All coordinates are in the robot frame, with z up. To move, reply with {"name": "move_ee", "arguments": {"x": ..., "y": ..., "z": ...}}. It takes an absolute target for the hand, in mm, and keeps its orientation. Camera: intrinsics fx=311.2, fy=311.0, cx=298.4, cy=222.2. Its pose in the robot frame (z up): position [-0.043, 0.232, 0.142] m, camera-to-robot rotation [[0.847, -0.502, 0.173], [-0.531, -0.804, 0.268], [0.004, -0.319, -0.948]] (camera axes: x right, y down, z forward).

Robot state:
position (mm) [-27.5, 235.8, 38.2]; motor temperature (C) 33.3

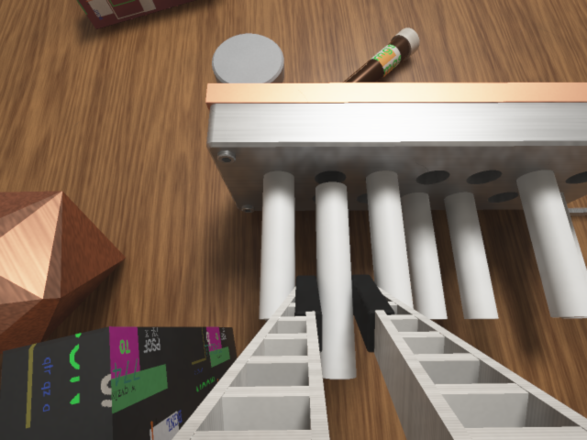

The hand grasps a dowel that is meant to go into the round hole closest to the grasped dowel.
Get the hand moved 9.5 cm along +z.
{"name": "move_ee", "arguments": {"x": -27.5, "y": 235.8, "z": 133.2}}

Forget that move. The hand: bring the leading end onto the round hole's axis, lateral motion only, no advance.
{"name": "move_ee", "arguments": {"x": -27.6, "y": 235.9, "z": 38.1}}

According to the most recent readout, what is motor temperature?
33.3 C
